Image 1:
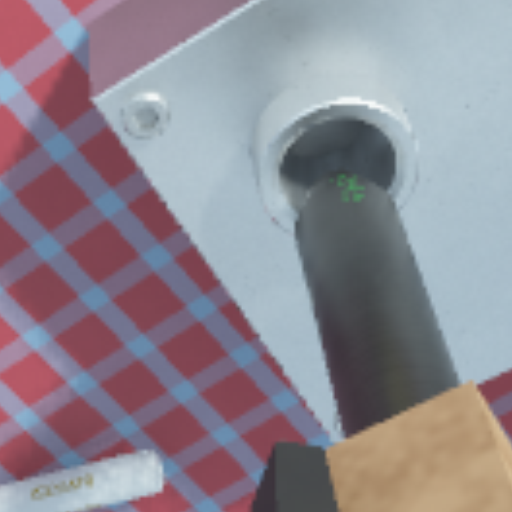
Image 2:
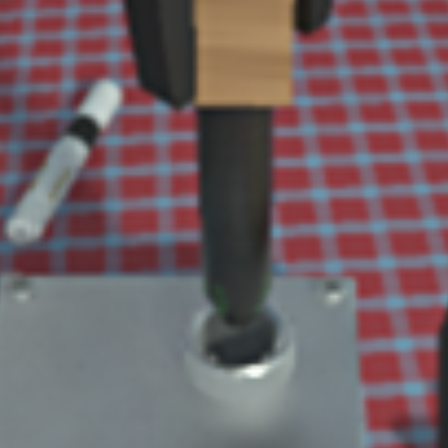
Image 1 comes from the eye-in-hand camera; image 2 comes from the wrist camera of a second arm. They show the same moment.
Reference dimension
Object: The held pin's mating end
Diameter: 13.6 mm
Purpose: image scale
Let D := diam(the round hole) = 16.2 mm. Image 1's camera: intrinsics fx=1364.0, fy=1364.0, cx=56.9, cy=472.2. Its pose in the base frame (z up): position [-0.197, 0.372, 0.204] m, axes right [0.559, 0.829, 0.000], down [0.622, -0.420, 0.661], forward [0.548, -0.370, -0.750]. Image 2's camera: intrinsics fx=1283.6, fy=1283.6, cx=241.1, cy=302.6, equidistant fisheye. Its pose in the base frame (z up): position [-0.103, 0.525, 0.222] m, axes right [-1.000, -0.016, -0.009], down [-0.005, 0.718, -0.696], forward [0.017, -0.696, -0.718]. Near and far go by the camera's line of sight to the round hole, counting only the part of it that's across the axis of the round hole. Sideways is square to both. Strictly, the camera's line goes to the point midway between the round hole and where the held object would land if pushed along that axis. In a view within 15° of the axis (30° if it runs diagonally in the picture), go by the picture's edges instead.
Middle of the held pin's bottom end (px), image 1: (336, 194)
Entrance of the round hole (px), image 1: (338, 175)
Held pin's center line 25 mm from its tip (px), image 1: (368, 298)
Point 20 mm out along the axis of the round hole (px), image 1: (363, 253)
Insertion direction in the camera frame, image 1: [0.00, -0.66, 0.75]
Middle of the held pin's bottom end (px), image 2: (237, 313)
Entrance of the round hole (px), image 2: (238, 330)
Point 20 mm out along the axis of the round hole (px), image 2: (237, 258)
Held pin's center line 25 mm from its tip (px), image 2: (236, 219)
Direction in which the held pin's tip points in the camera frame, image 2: [0.01, 0.70, 0.72]
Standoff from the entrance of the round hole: 3.9 mm
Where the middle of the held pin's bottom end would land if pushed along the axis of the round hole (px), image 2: (237, 327)
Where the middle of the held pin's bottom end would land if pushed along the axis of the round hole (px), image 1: (332, 180)

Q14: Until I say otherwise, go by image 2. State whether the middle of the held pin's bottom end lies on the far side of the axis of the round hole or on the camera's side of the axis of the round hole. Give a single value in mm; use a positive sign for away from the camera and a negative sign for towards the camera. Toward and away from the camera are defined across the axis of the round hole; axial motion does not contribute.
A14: 1.1

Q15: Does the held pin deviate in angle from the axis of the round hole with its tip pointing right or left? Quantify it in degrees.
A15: 0.0°
